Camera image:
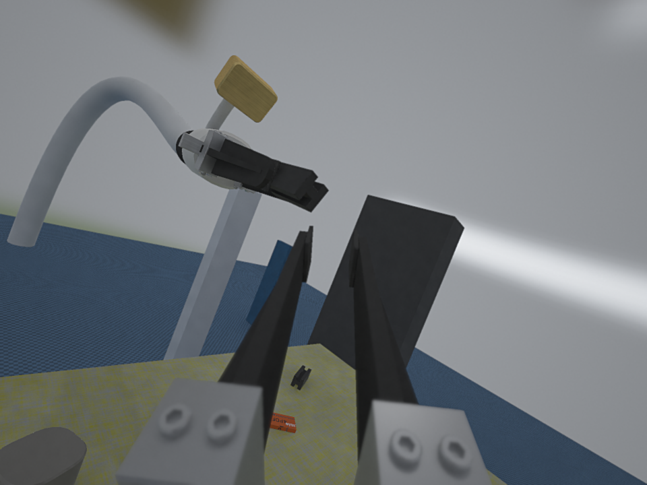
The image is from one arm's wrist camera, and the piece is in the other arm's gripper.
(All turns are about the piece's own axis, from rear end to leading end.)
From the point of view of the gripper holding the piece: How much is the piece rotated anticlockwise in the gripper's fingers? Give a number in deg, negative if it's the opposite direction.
18
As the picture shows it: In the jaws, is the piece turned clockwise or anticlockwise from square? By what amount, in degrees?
Clockwise, 18 deg
